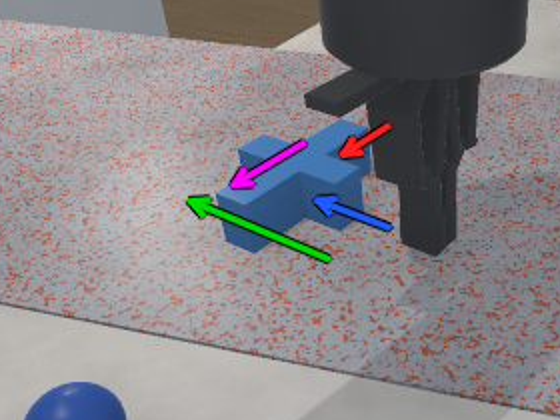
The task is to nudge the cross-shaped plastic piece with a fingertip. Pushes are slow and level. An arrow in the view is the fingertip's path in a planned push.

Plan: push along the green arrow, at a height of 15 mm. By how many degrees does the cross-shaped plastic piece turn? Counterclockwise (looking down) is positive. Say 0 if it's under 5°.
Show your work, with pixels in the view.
The push goes from [328, 258] to [190, 201].
In the view, it goes mostly left.
The center of mass is at [300, 181].
The push's line passes below the center of mass.
Pushing left, below the center of mass, turns it clockwise.
Answer: -49
